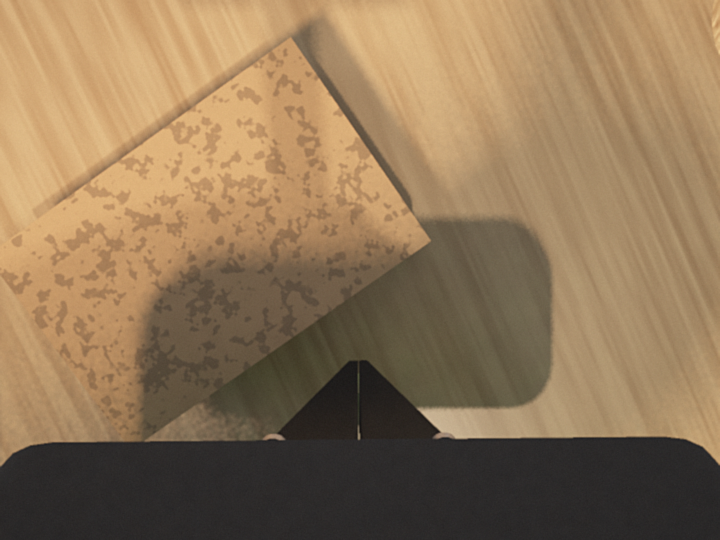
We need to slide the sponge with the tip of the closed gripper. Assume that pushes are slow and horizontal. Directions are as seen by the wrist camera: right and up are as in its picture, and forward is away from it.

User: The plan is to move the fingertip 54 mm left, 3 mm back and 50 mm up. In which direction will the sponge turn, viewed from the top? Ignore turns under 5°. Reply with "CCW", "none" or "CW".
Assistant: none
